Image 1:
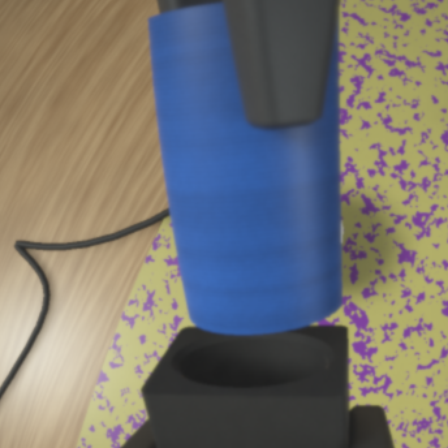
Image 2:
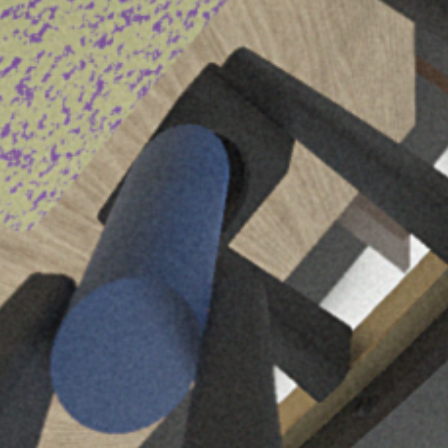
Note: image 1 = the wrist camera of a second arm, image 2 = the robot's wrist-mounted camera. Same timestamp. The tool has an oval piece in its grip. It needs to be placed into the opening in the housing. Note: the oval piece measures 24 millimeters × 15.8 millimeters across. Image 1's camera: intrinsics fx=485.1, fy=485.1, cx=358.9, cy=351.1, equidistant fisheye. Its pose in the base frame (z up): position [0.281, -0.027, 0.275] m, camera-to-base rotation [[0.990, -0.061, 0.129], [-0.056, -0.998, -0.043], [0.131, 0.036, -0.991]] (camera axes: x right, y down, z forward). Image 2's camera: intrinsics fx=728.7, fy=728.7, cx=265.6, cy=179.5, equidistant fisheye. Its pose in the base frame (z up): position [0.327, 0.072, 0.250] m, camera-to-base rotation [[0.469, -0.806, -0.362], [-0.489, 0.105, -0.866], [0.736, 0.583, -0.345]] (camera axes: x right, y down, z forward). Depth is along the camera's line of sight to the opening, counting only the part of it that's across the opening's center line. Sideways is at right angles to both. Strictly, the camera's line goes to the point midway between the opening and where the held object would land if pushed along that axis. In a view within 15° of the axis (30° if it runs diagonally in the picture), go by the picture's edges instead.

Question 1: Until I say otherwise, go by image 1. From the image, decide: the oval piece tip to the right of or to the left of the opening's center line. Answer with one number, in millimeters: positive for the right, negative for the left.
3.1
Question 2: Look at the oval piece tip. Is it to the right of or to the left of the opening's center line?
Right
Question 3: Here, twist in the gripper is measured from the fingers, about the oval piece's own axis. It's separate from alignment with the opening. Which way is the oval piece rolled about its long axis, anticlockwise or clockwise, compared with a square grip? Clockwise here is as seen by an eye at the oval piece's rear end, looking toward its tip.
Clockwise
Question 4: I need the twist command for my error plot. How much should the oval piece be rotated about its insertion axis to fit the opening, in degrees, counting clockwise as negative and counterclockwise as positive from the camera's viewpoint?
-9.9°
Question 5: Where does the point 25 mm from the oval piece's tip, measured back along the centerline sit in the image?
(250, 144)
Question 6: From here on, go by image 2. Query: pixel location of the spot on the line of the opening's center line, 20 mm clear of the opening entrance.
(161, 245)
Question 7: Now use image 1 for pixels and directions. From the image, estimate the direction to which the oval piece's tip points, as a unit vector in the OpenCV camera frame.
[0.00, 0.82, 0.58]
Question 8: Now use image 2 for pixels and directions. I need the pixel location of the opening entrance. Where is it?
(188, 193)
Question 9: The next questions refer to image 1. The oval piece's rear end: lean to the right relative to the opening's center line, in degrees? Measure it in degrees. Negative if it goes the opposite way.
-1.3
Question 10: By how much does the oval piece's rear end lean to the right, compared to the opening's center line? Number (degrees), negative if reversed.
-1.3
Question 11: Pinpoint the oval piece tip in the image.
(265, 305)
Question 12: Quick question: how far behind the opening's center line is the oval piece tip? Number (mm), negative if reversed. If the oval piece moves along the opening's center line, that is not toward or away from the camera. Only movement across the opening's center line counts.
2.0
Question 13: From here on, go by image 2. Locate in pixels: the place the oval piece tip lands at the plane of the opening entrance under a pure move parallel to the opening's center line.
(184, 174)
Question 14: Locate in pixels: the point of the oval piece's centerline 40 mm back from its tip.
(128, 343)
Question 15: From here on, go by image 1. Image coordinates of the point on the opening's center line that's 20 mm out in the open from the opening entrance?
(237, 232)
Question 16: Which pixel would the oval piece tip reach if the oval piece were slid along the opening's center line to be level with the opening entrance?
(269, 348)
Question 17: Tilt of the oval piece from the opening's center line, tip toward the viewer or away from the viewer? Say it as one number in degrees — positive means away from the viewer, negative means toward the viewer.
5.9
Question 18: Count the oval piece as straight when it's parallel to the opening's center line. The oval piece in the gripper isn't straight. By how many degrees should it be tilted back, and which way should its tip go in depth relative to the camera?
5.9°, tip toward the camera
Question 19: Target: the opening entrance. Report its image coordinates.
(250, 356)
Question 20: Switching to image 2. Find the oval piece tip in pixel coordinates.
(174, 190)
